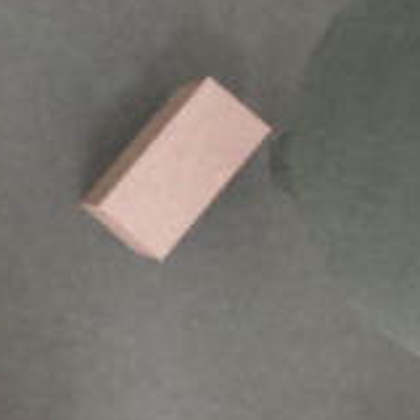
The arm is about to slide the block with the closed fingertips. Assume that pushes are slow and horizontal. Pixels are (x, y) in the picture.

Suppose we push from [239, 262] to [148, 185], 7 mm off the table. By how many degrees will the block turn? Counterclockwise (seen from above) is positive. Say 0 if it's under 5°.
-40
